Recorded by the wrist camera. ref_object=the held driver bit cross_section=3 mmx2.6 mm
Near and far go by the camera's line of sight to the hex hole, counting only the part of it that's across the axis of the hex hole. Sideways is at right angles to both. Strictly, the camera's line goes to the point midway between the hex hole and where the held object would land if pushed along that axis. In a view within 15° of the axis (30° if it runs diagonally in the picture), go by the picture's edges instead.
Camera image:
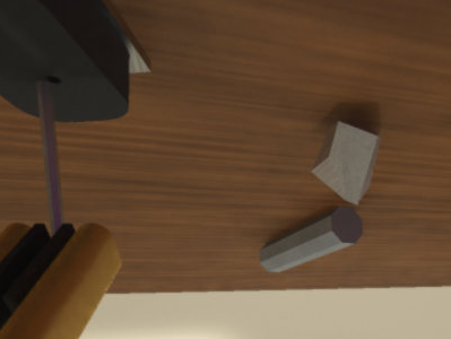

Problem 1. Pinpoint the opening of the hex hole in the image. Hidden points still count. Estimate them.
(53,80)
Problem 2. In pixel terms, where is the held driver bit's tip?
(43,82)
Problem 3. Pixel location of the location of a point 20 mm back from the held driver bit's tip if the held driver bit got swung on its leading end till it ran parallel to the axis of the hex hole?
(39,160)
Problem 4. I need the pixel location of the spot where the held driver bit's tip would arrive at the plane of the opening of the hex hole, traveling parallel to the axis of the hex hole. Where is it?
(43,78)
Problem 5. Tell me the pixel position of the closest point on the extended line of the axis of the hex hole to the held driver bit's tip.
(53,84)
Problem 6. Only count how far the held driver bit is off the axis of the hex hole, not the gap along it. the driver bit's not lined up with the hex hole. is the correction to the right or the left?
to the right
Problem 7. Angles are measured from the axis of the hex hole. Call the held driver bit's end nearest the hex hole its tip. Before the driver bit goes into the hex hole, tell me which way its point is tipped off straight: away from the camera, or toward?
Toward
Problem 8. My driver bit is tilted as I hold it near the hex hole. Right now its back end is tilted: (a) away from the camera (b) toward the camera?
a
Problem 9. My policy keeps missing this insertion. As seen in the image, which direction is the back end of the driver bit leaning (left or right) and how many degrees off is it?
Right, 7 degrees
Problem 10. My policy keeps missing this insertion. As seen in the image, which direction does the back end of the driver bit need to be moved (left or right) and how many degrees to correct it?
Left, 7 degrees
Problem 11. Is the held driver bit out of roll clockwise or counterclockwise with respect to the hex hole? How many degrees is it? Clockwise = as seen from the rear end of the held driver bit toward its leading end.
Unclear from this view: probably between 11° clockwise and 25° counterclockwise. I'd look again from closer, or from another side.
